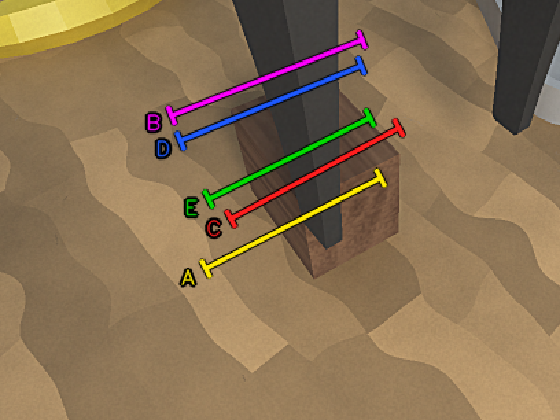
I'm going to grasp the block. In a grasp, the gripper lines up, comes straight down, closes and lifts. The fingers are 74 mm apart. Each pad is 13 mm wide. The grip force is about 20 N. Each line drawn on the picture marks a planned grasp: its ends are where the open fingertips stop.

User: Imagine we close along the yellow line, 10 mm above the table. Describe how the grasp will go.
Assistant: It's held firmly, and lifts cleanly.
